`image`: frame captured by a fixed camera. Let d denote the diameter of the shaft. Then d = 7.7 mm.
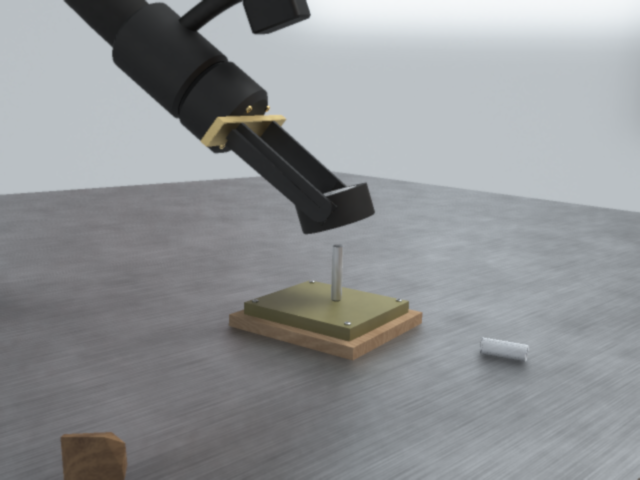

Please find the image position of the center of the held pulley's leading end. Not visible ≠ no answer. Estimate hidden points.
(339, 223)
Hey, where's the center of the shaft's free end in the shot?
(338, 244)
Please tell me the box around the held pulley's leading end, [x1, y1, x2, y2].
[303, 212, 375, 234]
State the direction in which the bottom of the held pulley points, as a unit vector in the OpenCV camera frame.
[0.28, 0.95, 0.11]
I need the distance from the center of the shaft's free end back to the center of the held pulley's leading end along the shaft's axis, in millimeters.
15.4 mm
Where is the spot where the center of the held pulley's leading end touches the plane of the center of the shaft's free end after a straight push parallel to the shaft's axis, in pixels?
(338, 245)
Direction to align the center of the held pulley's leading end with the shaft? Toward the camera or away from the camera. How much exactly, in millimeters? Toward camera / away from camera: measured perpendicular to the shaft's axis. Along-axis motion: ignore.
Unclear from this view: somewhere between 3.0 mm toward and 11.0 mm away. A closer look or another angle would help.
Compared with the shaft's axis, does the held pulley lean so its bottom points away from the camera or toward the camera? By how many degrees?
toward, 4 deg
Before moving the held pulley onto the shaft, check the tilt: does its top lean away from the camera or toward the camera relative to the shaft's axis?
away
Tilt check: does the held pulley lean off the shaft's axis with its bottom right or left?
right
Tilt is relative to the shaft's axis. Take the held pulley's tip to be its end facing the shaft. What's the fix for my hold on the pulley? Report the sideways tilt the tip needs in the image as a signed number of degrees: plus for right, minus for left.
-18°
